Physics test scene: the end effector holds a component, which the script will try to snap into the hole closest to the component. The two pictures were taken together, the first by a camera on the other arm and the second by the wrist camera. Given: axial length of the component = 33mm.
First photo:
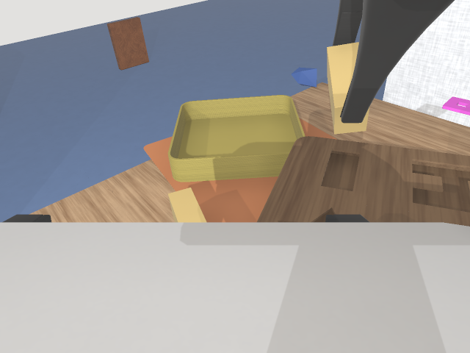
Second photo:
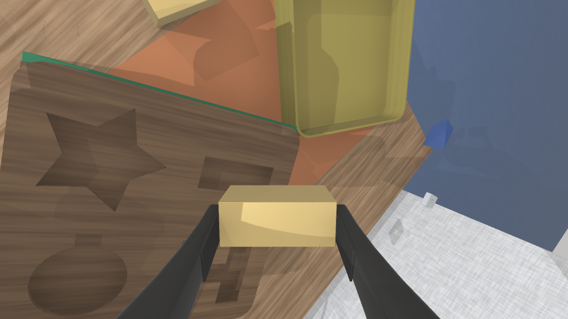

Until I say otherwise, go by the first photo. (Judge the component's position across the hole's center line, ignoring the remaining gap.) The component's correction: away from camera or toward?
Toward the camera.
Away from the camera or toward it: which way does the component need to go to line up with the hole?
toward
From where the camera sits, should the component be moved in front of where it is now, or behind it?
in front
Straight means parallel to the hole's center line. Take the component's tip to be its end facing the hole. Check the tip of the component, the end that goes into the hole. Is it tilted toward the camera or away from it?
Away from it
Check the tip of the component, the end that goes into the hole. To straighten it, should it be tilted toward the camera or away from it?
Toward the camera
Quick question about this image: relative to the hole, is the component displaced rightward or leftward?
It's displaced leftward.
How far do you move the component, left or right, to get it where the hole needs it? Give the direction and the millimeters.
3.7 mm right
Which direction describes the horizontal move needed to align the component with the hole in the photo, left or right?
Right
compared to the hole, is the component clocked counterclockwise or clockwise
counterclockwise
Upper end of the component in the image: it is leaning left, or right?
left
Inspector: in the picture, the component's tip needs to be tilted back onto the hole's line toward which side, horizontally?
Left
